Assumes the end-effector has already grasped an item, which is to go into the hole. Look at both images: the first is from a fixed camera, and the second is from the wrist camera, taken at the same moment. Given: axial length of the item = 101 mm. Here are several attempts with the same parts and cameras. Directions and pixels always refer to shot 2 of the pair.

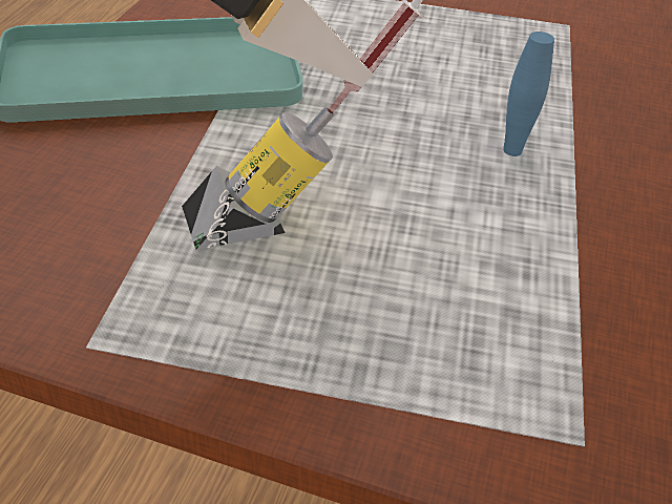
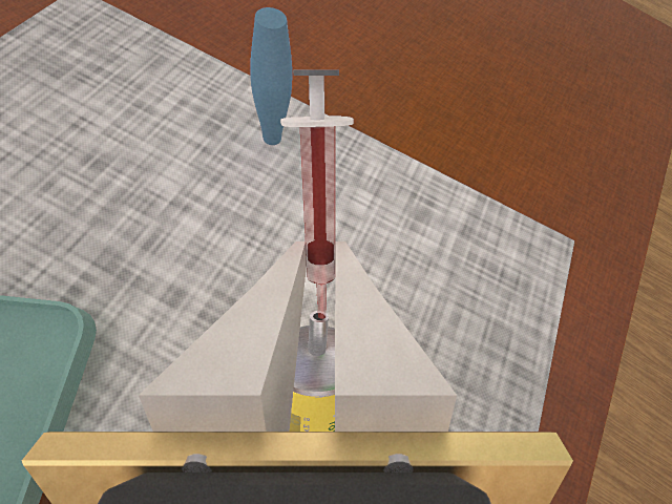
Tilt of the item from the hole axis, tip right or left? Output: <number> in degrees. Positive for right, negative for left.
+4

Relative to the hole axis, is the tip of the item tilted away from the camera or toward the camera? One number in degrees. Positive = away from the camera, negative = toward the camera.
+2

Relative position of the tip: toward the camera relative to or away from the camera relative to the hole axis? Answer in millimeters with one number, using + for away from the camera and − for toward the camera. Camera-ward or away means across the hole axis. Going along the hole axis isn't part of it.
0

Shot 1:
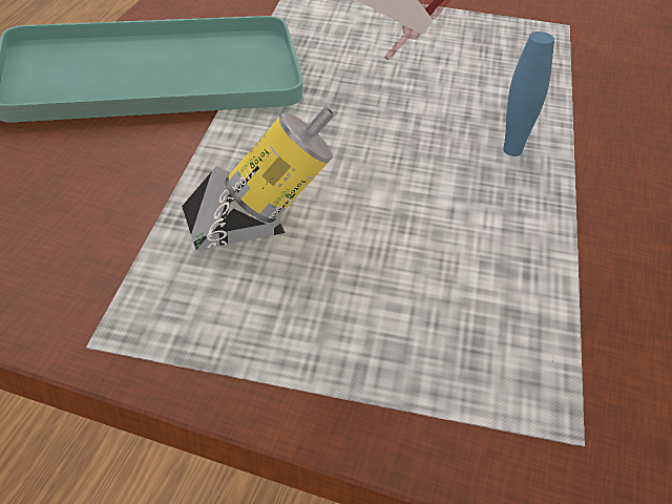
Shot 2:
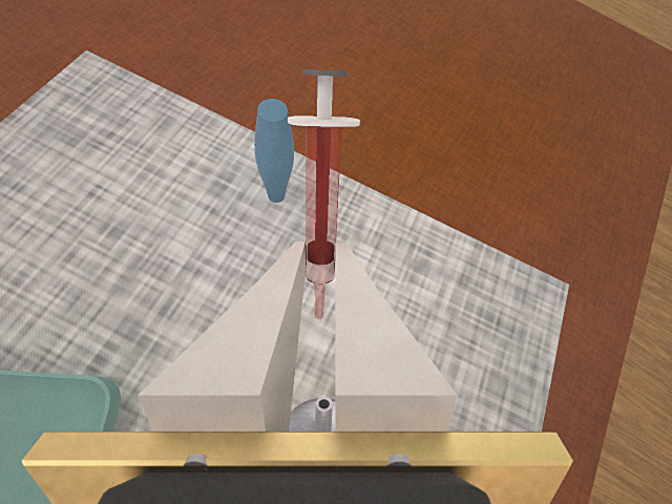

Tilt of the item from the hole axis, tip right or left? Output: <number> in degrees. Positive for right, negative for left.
0

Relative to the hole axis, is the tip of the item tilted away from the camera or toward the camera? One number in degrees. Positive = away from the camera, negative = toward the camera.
0

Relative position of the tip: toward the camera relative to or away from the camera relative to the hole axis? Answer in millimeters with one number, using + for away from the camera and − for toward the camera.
+7

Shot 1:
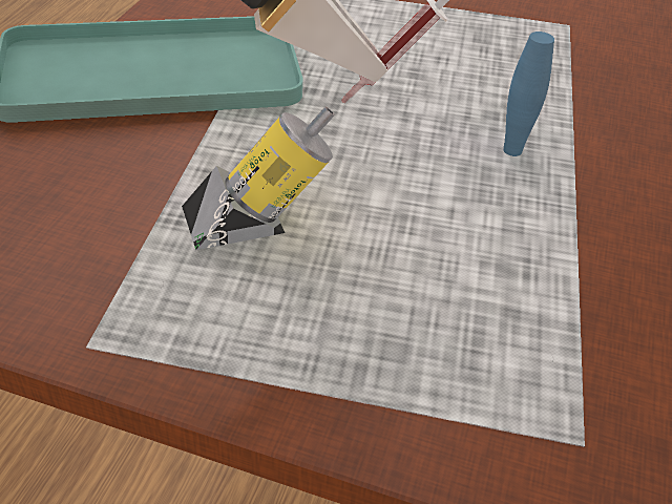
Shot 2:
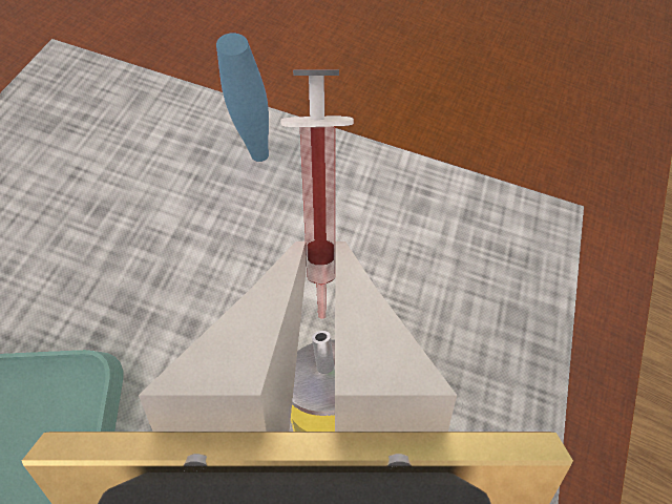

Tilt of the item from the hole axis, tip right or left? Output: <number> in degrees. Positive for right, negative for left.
-5

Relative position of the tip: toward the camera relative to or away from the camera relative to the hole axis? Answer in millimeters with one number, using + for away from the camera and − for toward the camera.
+2
